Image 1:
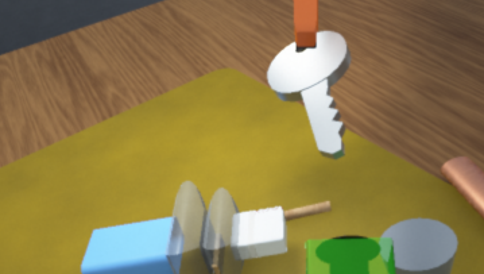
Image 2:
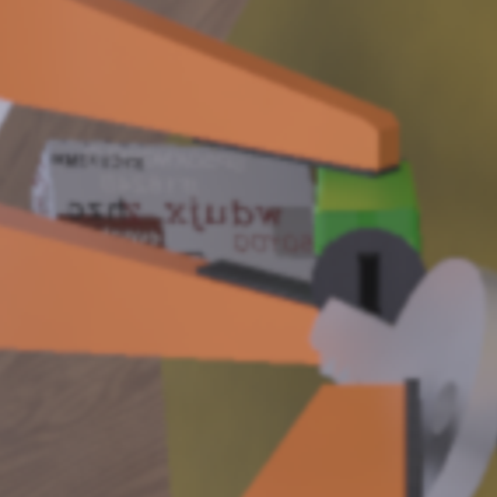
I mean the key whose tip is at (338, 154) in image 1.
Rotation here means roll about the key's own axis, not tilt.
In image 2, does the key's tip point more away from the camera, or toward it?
Away
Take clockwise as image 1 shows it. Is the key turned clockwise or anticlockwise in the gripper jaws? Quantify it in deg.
21° anticlockwise
